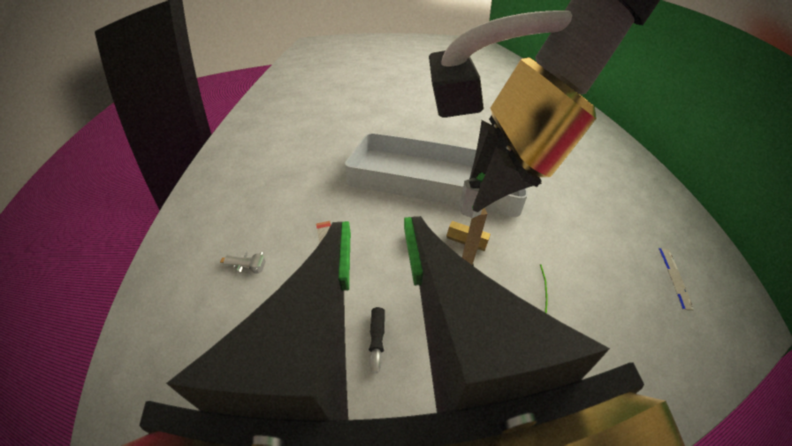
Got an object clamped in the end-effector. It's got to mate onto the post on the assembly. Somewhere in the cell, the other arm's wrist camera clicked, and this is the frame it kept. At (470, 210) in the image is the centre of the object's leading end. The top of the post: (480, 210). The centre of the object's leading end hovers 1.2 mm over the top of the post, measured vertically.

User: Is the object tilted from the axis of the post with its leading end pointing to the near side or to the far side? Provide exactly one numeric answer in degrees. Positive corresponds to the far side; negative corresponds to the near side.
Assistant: 0
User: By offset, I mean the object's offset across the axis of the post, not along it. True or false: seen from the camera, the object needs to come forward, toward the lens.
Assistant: False
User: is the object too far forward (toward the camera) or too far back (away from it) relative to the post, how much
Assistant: too far forward, 4.6 mm
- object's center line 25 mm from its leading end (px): (475, 186)
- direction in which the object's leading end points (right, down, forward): [-0.02, 0.73, 0.68]
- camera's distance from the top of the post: 27.1 cm
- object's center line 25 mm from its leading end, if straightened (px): (475, 186)
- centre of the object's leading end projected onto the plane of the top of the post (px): (469, 211)
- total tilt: 0°
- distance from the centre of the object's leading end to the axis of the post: 10.0 mm
